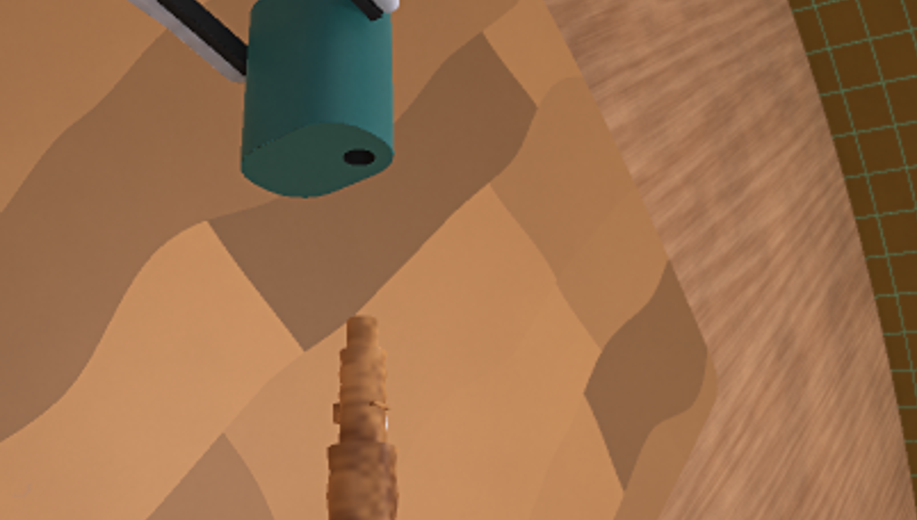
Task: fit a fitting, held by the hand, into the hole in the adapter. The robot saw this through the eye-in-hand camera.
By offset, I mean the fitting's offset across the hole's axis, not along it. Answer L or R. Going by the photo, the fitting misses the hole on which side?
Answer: R
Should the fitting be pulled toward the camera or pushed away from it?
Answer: pulled
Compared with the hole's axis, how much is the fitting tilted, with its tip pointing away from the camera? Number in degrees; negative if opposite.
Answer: 0
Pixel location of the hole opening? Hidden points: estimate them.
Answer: (359, 157)
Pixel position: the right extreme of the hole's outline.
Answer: (375, 157)
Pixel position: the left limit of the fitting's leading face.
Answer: (346, 321)
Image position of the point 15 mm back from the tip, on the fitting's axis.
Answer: (362, 416)
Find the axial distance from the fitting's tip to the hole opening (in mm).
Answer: 27.0
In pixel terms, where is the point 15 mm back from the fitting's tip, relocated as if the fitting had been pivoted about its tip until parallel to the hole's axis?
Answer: (362, 416)
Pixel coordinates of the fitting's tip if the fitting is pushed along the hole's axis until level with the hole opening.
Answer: (363, 166)
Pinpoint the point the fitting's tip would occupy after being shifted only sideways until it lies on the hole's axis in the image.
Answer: (358, 313)
